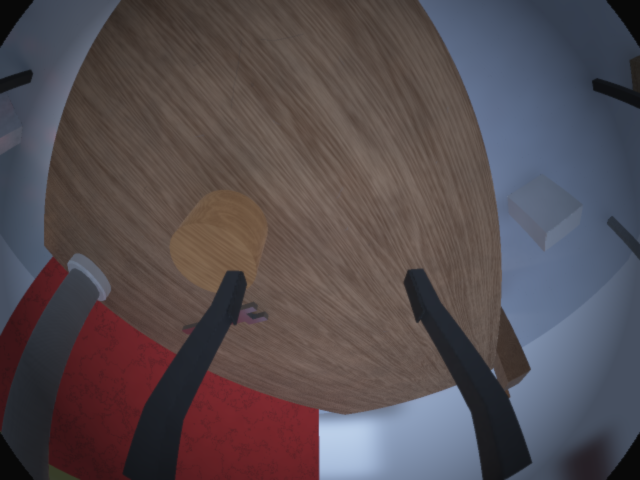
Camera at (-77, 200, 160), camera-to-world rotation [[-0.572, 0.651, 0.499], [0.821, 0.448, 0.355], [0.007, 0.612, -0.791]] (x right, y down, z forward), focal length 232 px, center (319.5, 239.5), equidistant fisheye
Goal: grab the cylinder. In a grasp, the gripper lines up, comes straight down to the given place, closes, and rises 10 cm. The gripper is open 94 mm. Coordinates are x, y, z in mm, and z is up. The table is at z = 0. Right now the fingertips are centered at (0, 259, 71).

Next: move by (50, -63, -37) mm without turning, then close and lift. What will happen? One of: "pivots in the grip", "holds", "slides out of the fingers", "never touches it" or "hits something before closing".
holds
